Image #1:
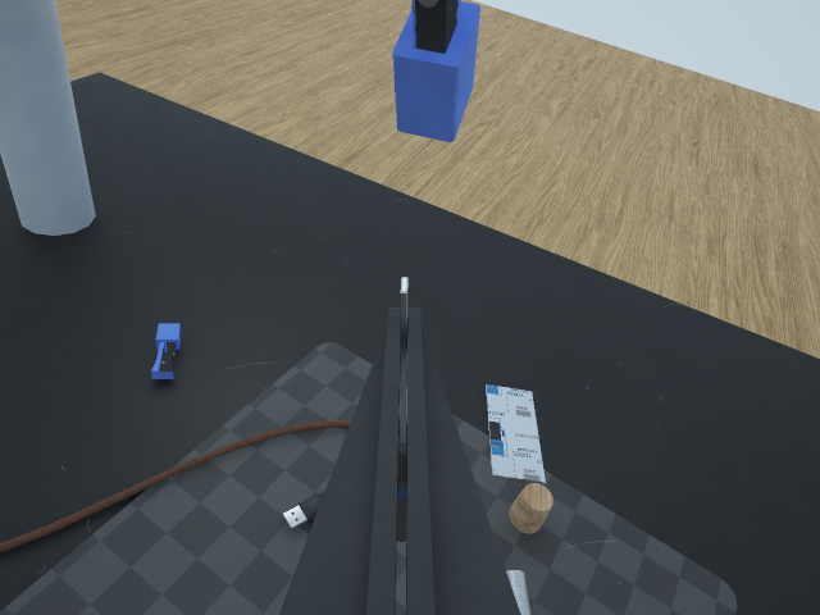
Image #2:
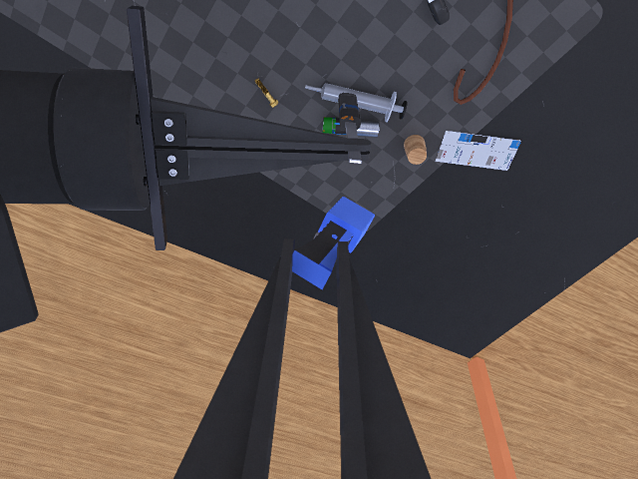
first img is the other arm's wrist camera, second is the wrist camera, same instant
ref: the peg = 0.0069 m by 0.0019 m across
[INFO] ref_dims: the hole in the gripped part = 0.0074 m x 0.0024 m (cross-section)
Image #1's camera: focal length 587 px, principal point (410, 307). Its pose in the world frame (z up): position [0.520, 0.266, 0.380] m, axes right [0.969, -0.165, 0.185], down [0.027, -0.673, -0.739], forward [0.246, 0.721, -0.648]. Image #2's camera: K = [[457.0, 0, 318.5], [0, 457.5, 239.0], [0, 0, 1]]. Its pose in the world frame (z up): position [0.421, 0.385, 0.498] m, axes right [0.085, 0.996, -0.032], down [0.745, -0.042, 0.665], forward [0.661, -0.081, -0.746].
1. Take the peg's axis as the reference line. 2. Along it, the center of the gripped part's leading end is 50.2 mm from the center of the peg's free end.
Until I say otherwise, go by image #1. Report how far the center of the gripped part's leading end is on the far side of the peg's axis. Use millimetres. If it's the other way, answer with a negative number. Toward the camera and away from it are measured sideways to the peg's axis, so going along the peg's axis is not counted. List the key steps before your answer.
Image #1: leading end at (435, 108), peg at (404, 283)
Image #2: leading end at (353, 215), peg at (355, 161)
Let g be the gap along the axis, d the offset away from image #1's camera, and s the offset to the right in image #1
s ≈ 6.5 mm
In image #1 it looks 37.5 mm out along the axis: 0.78 g + 0.63 d - 0.02 s = 37.5
In image #2 it looks -3.8 mm across the axis (right is positive): 0.96 d - 0.27 s = -3.8
Solving: g = 50.0 mm, d = -2.1 mm
Answer: -2.1

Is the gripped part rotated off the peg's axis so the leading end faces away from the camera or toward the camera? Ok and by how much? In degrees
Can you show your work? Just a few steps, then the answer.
If it were straight, the gripped part would be seen about 67° from end-on
It's seen about 46° from end-on
Its rear end leans 67 - 46 = 21° toward the camera, so its leading end points away from the camera
Answer: away, 21°

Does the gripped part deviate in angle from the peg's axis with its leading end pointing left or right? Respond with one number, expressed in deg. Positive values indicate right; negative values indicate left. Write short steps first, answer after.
Leading end at (435, 108)
20 mm back along its center line: (437, 25)
If it were straight, that would be at (440, 6)
The difference has a component of 2.6 px left
At about 5.35 px/mm, that's 2.6 / 5.35 = 0.5 mm
Its rear end leans asin(0.5 / 20) = 1° that way, so its leading end points right
Answer: +1

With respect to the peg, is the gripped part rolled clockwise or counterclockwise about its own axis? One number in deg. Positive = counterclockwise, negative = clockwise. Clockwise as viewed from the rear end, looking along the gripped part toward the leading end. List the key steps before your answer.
Across its leading end, its midline runs from (408, 102) to (463, 114)
Matched to the peg, that would run from (406, 108) to (464, 108)
So it's rolled about 16° clockwise
Answer: -16

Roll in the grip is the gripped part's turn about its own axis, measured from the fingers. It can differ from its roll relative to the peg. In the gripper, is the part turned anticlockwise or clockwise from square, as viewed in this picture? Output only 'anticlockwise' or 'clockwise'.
clockwise
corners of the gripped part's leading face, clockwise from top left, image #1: (419, 74), (473, 85), (453, 144), (395, 131)
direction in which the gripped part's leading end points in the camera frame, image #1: [0.02, 0.45, 0.89]
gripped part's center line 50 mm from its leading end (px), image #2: (311, 266)
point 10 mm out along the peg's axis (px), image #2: (356, 168)
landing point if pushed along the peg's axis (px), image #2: (349, 172)
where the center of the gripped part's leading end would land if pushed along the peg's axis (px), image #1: (428, 289)

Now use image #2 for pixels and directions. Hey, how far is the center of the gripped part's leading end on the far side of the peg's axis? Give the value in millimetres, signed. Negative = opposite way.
+5.8

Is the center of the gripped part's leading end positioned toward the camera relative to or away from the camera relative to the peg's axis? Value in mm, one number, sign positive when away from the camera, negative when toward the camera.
+5.8
